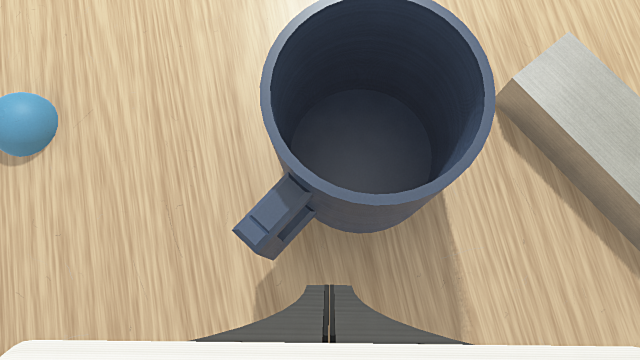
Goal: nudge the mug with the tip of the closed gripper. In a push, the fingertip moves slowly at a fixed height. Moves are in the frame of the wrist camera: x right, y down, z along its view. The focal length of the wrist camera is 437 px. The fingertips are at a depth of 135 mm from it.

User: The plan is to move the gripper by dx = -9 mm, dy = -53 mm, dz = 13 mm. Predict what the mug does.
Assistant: It slides, and turns clockwise by about 20° (seen from above).

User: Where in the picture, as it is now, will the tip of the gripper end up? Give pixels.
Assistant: (302, 130)

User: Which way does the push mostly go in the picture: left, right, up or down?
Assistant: up

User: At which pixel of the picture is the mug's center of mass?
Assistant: (356, 145)

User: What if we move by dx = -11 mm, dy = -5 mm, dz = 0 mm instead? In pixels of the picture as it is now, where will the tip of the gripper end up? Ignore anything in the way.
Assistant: (294, 282)

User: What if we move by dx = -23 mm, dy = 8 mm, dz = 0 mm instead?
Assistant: (255, 324)

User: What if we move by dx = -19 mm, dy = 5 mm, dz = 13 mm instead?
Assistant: (272, 301)

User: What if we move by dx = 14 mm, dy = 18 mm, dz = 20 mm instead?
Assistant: (366, 334)
